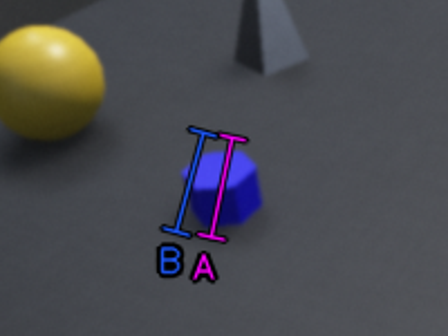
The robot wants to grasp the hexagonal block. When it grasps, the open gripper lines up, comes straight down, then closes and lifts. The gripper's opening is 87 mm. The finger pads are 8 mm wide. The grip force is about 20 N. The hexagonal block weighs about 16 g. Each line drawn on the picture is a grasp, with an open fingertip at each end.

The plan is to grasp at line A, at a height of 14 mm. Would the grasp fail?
No
